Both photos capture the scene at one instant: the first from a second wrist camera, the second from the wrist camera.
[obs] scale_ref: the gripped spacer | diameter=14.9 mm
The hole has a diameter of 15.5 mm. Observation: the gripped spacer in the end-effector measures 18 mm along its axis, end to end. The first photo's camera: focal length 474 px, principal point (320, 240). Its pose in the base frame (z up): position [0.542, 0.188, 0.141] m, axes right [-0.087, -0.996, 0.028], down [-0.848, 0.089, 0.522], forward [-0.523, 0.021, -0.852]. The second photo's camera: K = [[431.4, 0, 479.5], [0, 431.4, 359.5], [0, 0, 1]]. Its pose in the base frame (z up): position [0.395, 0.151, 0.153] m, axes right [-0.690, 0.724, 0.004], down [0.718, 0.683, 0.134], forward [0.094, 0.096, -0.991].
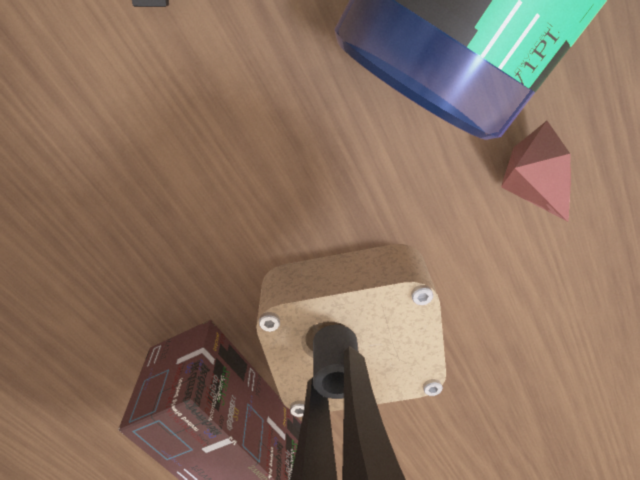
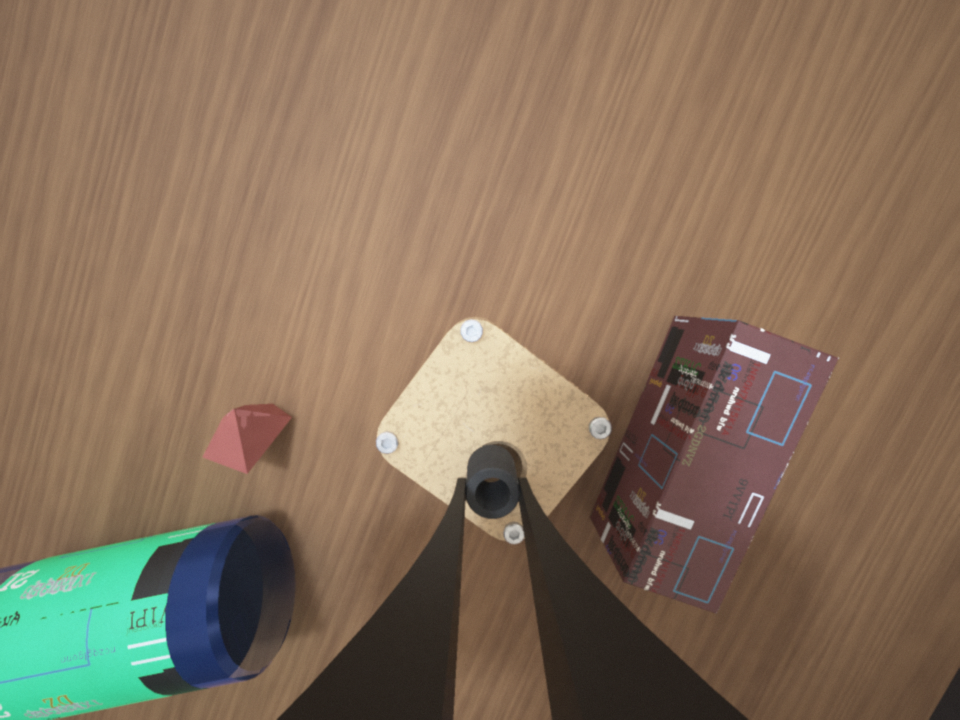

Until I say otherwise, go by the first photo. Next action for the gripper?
Move the gripped spacer 2 mm to the left and 1 mm further from the camera. Then guide it straight in.
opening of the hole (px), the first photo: (328, 341)
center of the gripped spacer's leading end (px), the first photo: (335, 341)
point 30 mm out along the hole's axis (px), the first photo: (332, 416)
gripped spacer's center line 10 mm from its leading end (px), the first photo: (336, 363)
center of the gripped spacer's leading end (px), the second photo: (490, 467)
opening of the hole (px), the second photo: (498, 468)
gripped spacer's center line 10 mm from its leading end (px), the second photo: (491, 481)
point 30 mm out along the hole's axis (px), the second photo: (504, 515)
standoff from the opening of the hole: 1 mm
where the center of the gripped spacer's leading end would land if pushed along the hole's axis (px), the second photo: (490, 465)
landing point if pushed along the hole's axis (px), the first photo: (335, 339)
